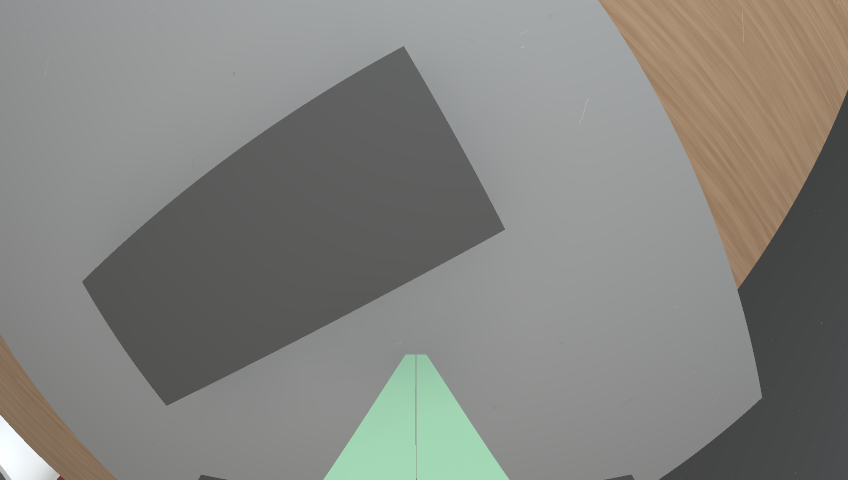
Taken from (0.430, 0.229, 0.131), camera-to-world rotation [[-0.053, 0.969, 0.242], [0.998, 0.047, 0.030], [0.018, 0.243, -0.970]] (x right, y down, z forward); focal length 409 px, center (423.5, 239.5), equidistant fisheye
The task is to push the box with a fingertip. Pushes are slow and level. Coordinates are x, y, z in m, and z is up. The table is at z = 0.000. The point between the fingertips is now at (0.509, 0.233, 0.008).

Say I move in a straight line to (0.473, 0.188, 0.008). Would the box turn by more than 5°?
No

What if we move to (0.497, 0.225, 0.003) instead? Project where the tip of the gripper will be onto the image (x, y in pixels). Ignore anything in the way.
(394, 334)

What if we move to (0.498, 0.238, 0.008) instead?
(433, 347)

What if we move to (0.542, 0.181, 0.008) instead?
(284, 431)
